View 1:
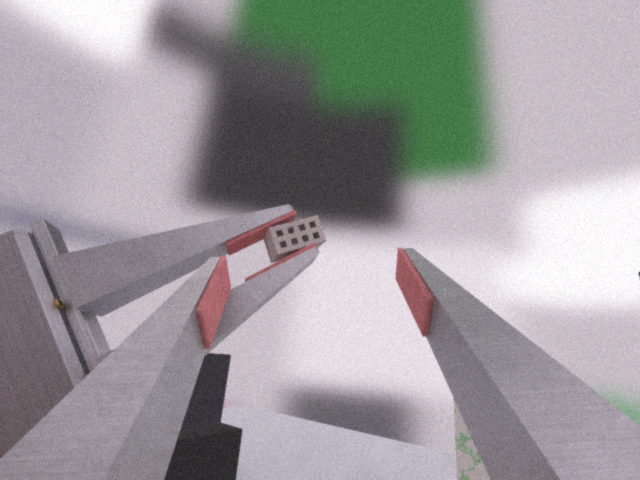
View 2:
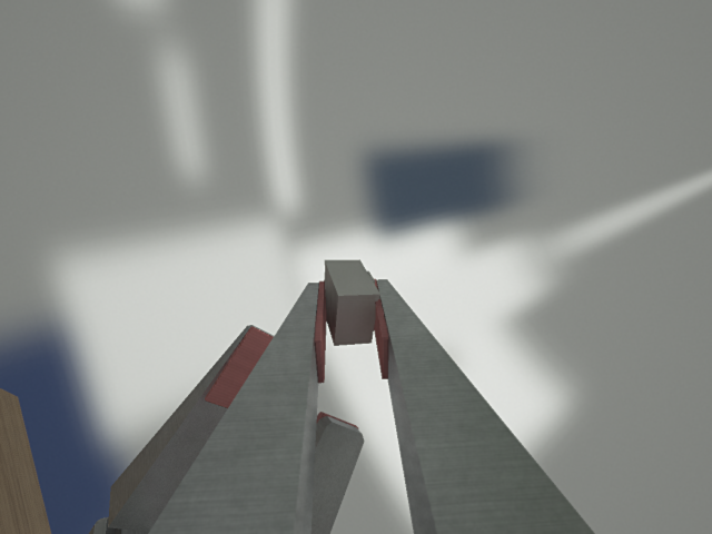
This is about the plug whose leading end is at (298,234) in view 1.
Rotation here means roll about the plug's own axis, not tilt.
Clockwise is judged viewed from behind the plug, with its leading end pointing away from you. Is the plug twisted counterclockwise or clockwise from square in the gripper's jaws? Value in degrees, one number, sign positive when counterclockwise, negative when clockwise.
11

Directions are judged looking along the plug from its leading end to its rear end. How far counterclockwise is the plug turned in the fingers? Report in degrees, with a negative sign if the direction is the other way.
-11
